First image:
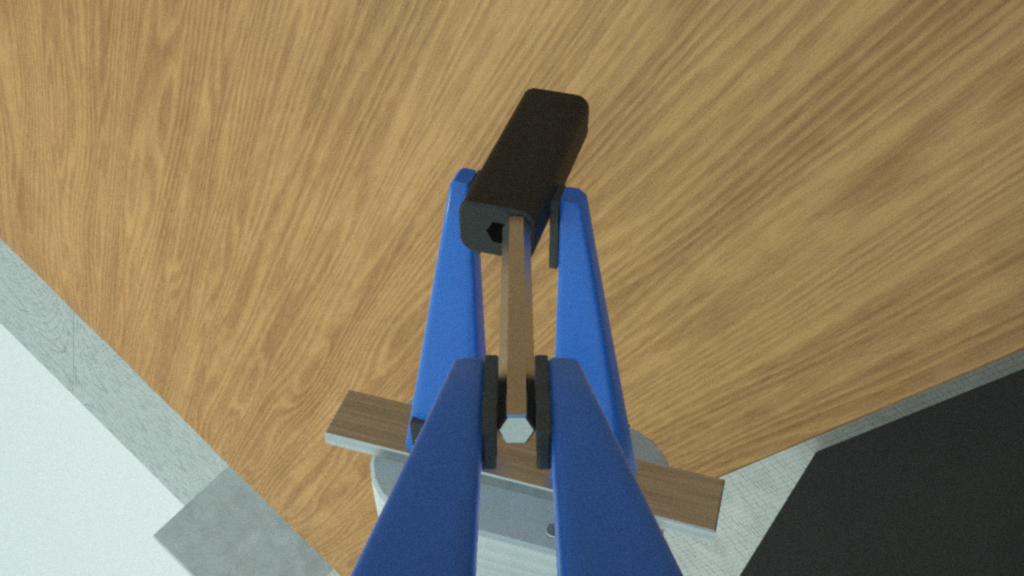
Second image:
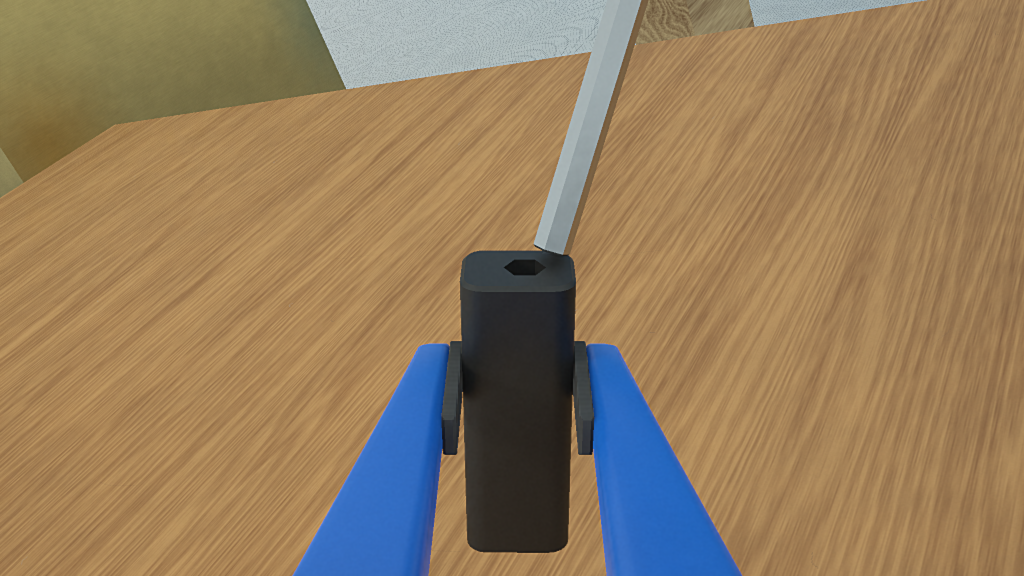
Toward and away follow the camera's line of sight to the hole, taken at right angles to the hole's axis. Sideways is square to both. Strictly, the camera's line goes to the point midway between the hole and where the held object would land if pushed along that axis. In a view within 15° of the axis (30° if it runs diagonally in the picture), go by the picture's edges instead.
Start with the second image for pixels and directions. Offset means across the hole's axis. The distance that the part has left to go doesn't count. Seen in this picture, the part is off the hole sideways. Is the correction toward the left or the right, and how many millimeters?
Toward the left, 4 mm

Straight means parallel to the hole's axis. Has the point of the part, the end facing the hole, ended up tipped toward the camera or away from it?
Toward the camera

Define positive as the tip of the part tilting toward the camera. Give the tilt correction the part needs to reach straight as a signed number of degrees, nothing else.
-16

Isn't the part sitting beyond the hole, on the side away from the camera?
Yes

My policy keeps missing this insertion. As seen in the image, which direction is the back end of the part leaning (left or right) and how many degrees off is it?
Right, 16 degrees
